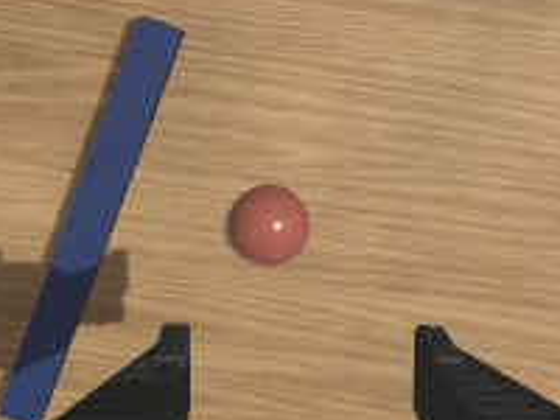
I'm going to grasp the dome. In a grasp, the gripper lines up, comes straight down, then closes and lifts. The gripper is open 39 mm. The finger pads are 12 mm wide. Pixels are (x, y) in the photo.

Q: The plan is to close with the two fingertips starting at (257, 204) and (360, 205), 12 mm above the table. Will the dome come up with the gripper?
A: No.
